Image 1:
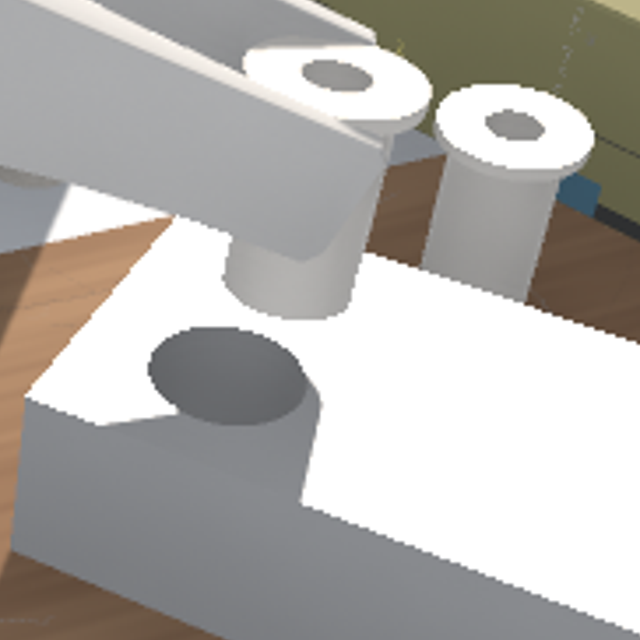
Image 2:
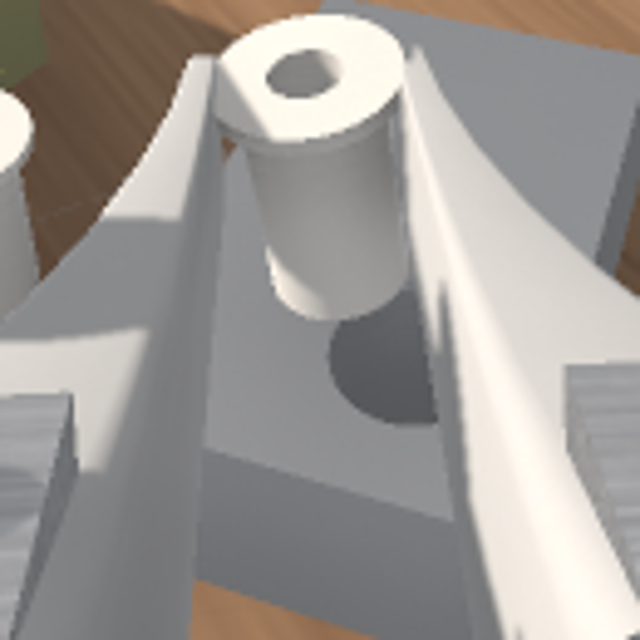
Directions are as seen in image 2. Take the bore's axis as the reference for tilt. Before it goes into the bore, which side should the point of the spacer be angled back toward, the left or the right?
It should be angled back toward the left.
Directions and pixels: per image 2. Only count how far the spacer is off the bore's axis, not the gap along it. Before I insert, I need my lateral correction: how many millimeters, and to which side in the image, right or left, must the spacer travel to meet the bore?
7.5 mm, right
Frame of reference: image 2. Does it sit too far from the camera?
Yes.
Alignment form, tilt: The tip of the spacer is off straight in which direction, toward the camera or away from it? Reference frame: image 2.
The tip is off straight by 2.5° toward the camera.
